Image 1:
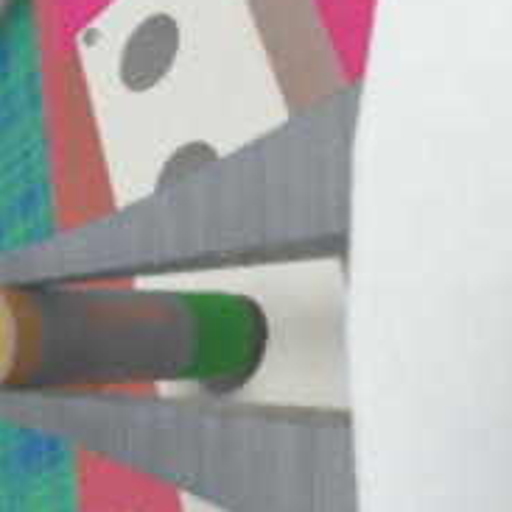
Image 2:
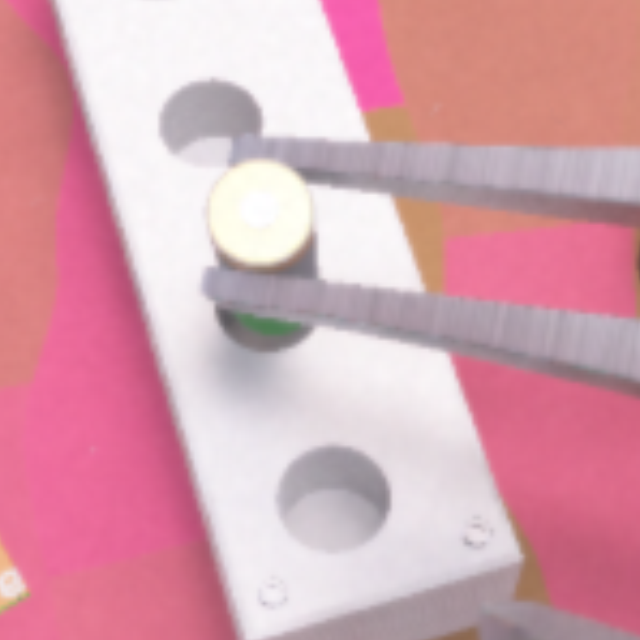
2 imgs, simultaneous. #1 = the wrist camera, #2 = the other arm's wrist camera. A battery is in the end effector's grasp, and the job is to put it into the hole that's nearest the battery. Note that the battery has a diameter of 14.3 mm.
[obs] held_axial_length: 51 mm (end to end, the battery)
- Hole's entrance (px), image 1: [228, 343]
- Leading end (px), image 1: [221, 334]
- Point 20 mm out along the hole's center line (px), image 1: [142, 312]
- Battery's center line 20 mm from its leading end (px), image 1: [135, 336]
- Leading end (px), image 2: [273, 290]
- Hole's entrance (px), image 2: [269, 302]
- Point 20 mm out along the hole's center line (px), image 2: [265, 241]
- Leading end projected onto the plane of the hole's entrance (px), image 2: [274, 298]
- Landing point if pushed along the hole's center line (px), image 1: [232, 338]
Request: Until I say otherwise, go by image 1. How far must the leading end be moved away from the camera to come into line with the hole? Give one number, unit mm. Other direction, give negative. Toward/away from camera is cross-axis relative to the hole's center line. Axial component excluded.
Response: 0.4
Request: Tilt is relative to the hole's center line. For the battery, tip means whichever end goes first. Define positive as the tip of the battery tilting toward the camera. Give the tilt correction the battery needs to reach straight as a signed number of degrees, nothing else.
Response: 7
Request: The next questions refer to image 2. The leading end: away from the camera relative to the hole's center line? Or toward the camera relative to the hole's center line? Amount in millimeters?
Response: 0.6 mm away
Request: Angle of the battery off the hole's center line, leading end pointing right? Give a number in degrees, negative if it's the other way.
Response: 1
